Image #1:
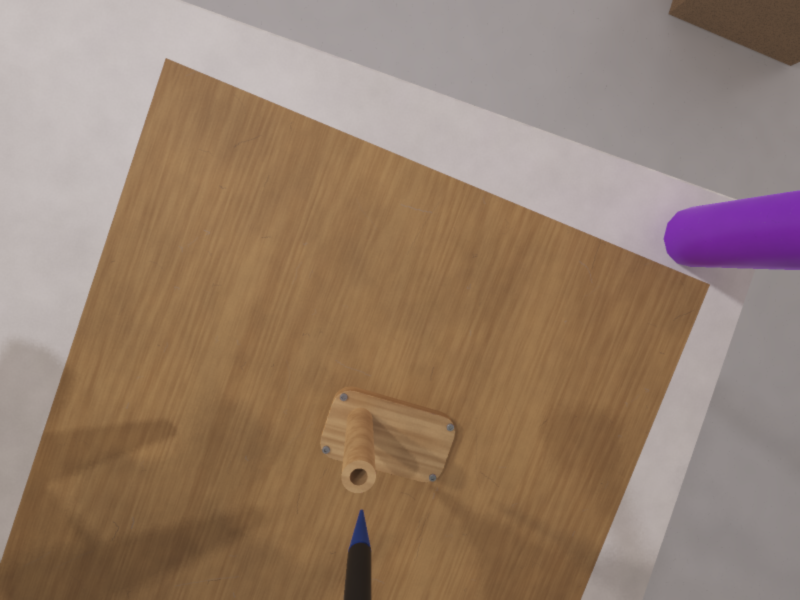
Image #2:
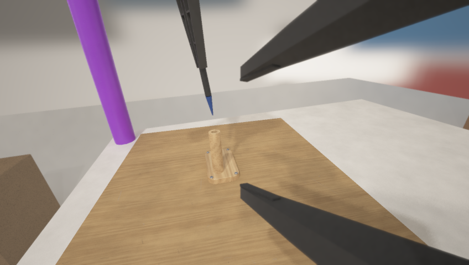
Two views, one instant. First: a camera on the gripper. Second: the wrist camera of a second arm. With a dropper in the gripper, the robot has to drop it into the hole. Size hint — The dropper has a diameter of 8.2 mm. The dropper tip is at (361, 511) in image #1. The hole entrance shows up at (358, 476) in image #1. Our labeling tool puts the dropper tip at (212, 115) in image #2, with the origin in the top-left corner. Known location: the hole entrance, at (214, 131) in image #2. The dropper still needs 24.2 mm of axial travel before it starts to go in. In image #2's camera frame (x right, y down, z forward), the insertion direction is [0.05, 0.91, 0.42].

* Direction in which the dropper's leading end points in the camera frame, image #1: [-0.09, 0.03, 1.00]
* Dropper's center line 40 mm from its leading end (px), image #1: (358, 579)
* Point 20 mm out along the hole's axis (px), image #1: (358, 503)
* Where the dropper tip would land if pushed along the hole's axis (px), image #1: (361, 478)
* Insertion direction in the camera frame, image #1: [-0.12, -0.09, 0.99]
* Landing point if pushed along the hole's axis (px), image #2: (214, 131)
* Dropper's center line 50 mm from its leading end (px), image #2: (204, 78)

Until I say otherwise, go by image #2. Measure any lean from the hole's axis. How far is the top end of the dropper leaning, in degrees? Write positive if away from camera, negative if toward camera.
-3.7°

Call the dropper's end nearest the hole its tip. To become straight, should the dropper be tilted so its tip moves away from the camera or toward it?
It should be tilted so its tip moves toward the camera.

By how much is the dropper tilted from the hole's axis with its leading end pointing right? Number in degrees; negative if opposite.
5.9

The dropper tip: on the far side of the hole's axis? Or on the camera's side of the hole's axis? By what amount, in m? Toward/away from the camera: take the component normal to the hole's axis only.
Far side, 0.0017 m

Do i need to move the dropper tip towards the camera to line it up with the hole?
Yes
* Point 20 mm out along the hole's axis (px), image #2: (212, 118)

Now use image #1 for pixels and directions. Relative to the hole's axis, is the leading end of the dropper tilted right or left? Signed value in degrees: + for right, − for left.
1.3
